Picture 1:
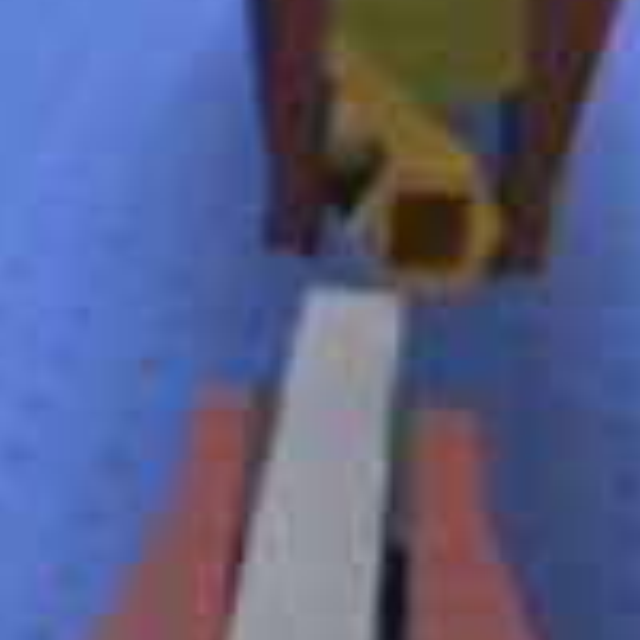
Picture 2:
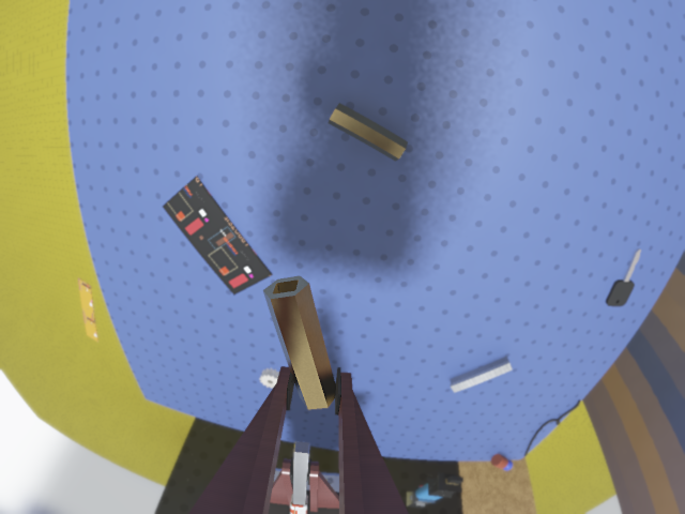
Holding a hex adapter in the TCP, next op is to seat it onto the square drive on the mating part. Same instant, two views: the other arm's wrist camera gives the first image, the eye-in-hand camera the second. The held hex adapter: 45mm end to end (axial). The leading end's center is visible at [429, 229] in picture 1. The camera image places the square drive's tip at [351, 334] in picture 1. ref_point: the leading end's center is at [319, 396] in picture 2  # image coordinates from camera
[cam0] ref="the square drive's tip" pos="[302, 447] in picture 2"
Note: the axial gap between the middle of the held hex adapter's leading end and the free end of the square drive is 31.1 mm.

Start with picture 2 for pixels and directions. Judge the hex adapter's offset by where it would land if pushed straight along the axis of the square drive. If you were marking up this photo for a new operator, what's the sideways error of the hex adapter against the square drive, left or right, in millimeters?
Right, 5 mm
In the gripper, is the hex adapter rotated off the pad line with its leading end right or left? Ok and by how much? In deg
16° right
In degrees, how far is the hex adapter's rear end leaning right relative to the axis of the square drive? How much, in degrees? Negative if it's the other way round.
-16
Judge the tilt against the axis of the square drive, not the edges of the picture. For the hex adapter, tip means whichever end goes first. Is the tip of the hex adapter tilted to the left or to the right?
The tip is tilted to the right.
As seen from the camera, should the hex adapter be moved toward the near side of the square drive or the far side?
near
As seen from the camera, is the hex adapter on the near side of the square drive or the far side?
far
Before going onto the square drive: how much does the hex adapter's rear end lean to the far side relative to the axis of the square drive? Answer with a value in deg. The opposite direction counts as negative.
0
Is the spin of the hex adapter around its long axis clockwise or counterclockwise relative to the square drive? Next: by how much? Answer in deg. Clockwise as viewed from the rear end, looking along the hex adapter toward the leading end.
0°
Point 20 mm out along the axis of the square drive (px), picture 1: [365, 245]
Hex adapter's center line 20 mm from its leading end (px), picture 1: [372, 161]
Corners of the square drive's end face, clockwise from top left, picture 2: [295, 440], [310, 442], [309, 454], [293, 452]
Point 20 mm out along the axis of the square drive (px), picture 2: [303, 418]
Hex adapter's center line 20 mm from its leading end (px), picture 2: [305, 354]
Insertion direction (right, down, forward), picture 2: [-0.10, 0.91, 0.39]
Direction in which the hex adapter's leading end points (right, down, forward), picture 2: [0.18, 0.90, 0.39]
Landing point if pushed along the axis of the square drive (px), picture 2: [314, 445]
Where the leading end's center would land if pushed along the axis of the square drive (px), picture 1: [421, 364]
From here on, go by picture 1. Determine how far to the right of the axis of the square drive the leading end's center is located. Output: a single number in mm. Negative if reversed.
+5
